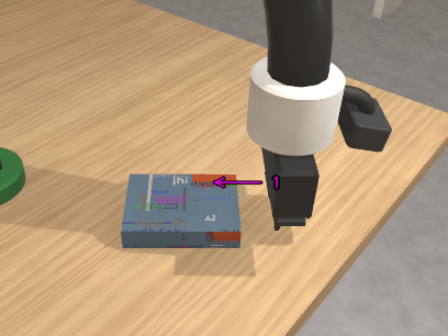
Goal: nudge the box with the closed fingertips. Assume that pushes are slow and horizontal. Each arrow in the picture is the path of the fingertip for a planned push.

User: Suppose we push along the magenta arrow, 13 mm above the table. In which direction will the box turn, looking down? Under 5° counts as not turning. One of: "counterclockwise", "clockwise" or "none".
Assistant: counterclockwise
